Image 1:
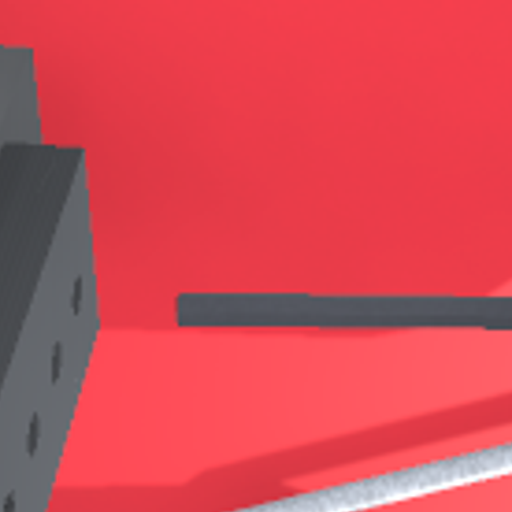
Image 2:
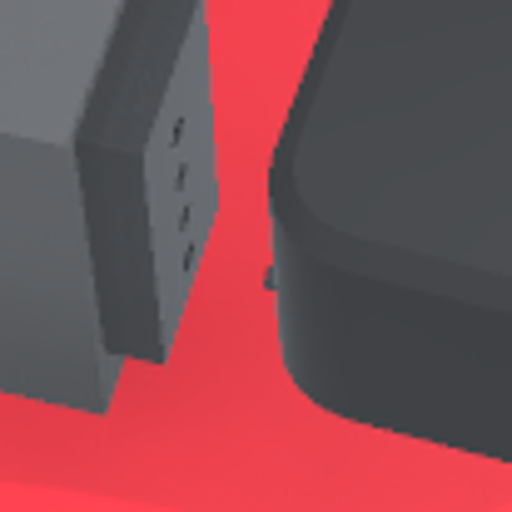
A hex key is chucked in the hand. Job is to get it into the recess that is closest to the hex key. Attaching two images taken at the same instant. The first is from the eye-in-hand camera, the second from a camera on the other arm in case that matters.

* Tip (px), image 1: (178, 309)
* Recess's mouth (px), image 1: (77, 295)
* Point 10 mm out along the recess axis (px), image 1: (183, 302)
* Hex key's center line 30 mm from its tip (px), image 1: (491, 312)
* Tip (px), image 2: (266, 276)
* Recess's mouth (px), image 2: (188, 258)
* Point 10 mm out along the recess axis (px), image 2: (270, 277)
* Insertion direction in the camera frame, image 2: [-0.97, -0.22, 0.10]
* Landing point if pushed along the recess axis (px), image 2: (187, 258)
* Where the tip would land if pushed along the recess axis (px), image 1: (76, 302)
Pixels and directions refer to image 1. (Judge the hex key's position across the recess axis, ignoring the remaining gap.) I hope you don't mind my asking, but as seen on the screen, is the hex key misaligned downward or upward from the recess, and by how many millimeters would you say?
Downward, 0.7 mm
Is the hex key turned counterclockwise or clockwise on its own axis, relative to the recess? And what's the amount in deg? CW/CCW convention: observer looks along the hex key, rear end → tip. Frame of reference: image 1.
Unclear from this view: probably between 9° clockwise and 34° counterclockwise. A closer look or another angle would help.
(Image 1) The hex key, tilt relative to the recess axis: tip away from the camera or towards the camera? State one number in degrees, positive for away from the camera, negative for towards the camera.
1
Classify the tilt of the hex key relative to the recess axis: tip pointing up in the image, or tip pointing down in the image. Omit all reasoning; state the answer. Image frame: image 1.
Down
